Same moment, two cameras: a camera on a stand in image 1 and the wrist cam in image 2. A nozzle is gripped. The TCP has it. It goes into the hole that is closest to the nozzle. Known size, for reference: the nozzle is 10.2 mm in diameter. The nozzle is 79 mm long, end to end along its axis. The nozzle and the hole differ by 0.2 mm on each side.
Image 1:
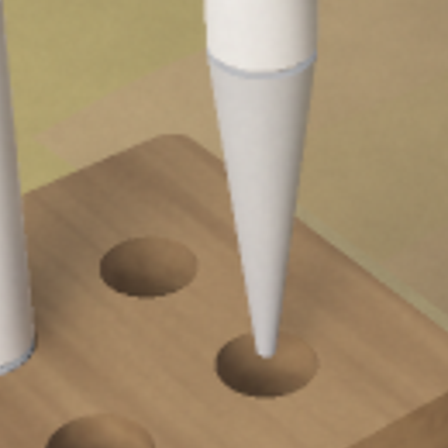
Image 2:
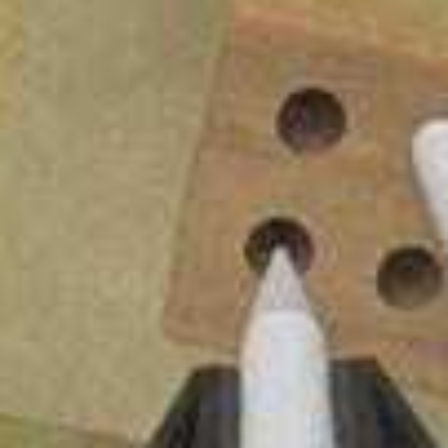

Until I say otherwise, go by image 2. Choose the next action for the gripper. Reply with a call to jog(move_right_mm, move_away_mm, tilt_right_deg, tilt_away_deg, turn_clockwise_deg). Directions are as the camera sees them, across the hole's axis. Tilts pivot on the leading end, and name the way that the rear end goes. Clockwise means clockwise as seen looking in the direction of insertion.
jog(-0.1, -0.1, 0, 0, 0)
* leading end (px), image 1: (266, 350)
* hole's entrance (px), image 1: (266, 363)
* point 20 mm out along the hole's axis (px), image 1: (264, 207)
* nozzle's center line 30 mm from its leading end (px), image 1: (263, 107)
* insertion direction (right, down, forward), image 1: [-0.06, 0.79, 0.61]
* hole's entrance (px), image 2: (279, 250)
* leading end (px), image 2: (280, 254)
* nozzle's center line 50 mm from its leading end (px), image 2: (285, 390)
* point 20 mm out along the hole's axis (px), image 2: (281, 296)
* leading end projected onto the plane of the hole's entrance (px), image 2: (279, 251)
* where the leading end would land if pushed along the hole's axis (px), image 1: (266, 363)
